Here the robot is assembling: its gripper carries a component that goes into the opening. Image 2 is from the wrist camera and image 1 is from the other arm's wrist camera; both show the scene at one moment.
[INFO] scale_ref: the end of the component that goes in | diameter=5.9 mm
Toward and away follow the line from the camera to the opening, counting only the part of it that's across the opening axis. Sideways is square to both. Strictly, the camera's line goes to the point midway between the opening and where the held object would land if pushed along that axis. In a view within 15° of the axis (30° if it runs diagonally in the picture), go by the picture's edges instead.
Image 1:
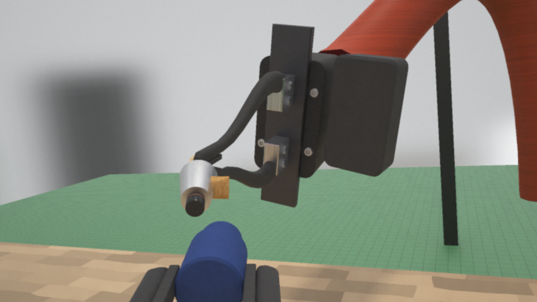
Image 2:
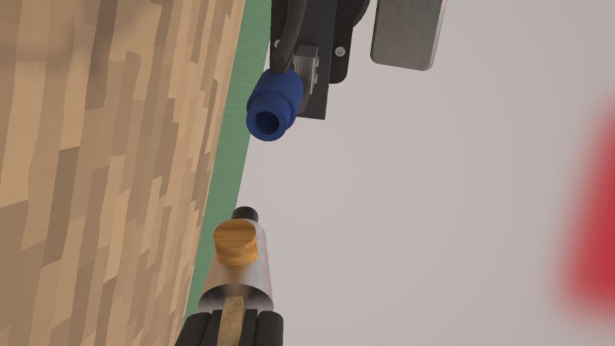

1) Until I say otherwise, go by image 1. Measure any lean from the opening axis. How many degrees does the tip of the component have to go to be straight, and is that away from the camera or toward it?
6°, toward the camera

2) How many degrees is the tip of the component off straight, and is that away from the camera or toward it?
6°, away from the camera

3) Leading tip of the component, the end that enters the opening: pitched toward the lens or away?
Away

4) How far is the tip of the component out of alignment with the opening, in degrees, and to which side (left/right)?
8 degrees, right

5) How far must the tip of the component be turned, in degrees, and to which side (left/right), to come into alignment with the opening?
8 degrees, left

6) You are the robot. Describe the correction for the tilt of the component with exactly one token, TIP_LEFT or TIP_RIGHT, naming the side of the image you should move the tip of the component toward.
TIP_LEFT

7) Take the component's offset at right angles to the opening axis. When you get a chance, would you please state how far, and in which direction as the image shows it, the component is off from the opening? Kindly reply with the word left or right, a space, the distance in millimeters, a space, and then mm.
left 9.8 mm
